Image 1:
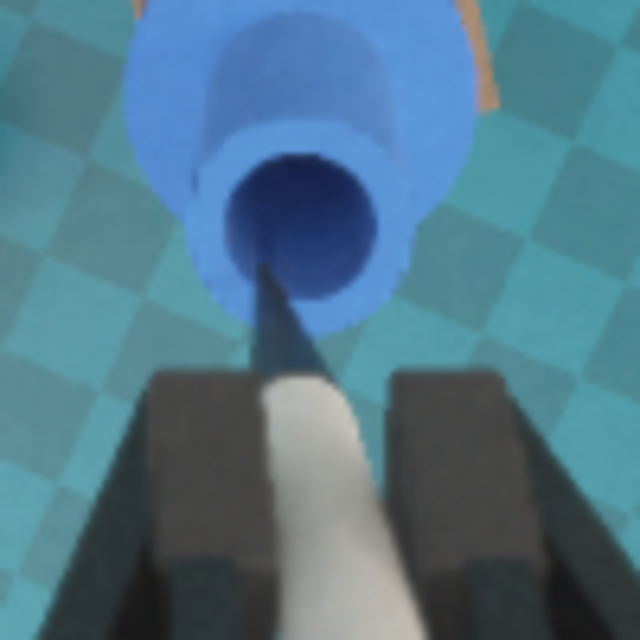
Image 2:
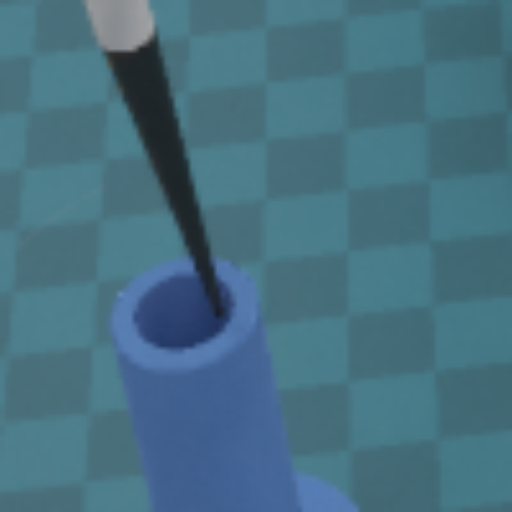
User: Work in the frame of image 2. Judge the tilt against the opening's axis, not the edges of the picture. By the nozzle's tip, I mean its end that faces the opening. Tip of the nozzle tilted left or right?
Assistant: Right
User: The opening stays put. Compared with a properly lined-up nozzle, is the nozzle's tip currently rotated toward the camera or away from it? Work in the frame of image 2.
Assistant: The tip is rotated 3° toward the camera.
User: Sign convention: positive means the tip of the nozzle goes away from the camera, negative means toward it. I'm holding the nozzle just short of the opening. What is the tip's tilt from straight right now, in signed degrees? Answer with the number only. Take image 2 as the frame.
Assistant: -3
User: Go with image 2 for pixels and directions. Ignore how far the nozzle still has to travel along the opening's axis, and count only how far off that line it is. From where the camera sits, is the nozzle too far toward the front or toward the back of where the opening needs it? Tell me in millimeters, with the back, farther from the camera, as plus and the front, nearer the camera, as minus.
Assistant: -2.0 mm
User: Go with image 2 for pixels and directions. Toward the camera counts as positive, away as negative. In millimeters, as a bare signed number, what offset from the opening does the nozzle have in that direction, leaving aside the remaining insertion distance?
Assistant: 2.0
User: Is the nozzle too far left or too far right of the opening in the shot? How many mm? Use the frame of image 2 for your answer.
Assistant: Right, 4.2 mm
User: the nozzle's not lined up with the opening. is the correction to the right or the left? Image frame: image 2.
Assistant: to the left
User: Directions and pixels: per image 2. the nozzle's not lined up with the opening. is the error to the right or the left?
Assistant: to the right
